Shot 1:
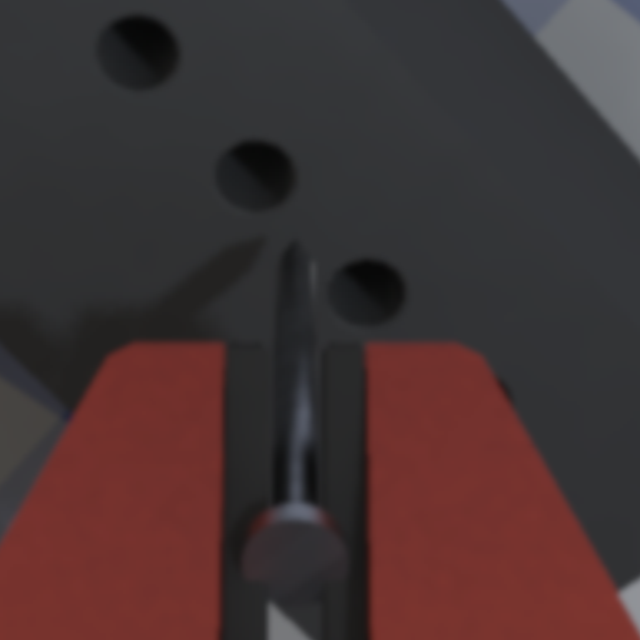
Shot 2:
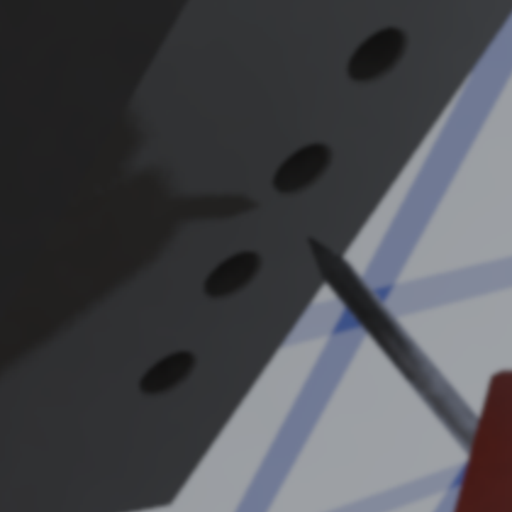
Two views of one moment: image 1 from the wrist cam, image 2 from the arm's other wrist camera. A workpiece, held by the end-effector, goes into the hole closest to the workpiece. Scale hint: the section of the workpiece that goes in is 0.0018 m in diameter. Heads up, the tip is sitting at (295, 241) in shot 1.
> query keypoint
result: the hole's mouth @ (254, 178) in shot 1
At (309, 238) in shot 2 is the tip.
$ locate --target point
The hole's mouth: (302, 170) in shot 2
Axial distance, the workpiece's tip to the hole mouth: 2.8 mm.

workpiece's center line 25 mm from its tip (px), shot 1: (295, 545)
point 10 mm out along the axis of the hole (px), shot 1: (251, 277)
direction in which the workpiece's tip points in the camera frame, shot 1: [0.00, -0.47, 0.88]
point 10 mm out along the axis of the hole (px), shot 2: (403, 290)
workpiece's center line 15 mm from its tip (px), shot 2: (464, 425)
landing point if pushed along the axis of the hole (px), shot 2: (281, 205)
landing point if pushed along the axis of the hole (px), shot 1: (295, 214)

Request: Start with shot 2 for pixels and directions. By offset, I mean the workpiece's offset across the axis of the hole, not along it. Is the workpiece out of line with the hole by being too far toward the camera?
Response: No

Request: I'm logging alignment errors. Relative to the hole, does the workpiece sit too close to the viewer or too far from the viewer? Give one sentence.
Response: It sits too far from the viewer.

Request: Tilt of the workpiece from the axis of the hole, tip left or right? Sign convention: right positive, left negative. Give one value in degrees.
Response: 0

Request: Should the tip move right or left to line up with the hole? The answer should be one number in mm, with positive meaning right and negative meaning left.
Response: 2.2

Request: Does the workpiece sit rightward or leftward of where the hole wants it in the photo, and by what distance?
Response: Leftward, 2.2 mm
